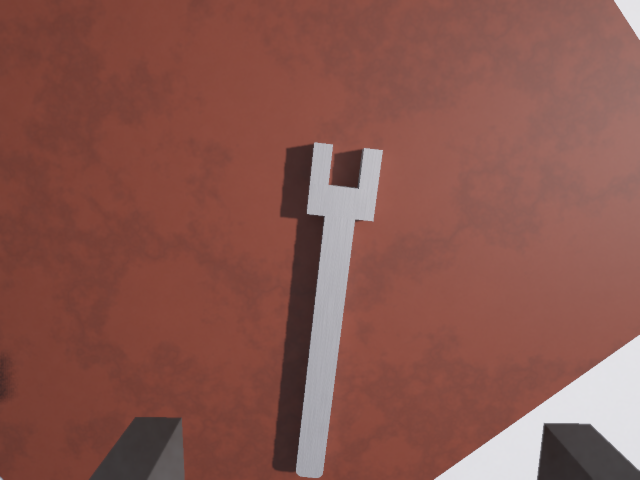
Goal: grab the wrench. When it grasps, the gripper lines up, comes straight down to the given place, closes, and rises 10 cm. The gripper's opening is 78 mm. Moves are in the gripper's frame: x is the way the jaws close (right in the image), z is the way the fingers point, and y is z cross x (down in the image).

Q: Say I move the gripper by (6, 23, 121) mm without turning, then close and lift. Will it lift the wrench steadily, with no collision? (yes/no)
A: no
